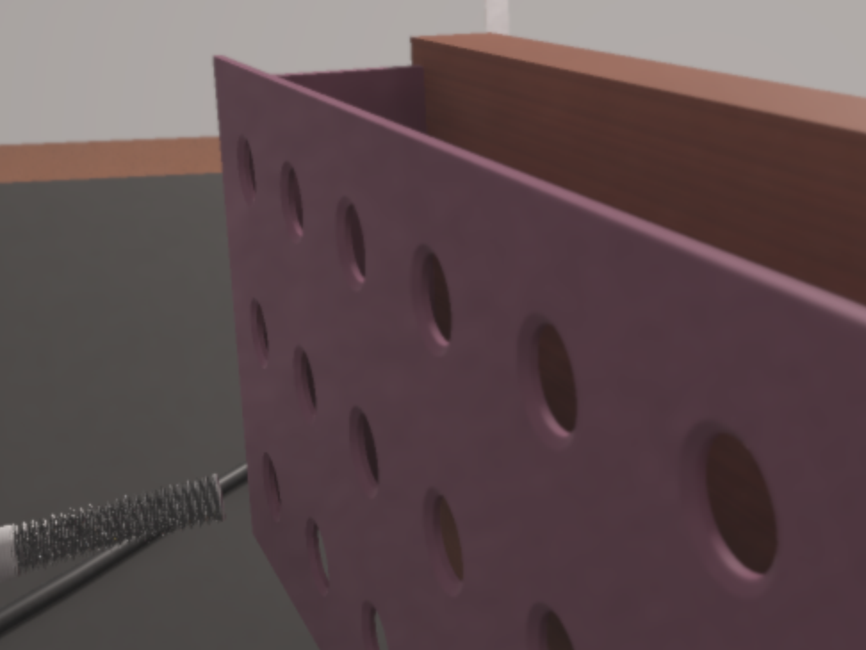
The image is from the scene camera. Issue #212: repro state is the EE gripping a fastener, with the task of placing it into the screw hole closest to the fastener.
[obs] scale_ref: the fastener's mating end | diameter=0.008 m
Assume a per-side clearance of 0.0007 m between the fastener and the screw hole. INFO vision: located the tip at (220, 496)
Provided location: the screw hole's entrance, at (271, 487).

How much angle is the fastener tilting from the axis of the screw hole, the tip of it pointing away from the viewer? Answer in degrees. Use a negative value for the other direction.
-4
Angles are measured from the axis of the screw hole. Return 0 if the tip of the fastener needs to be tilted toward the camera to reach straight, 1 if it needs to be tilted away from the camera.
1
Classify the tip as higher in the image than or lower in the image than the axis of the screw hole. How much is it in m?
Higher, 0.0004 m
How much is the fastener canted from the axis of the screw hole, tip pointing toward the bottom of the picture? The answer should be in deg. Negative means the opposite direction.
-1
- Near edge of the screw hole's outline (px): (277, 485)
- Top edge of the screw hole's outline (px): (266, 458)
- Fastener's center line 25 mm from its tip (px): (44, 542)
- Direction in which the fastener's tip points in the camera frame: [0.87, -0.15, 0.48]
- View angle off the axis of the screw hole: 79°
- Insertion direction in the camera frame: [0.84, -0.11, 0.53]
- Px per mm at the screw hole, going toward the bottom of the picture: 6.2
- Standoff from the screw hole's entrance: 0.0079 m
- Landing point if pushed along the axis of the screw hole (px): (270, 484)
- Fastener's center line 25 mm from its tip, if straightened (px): (44, 539)
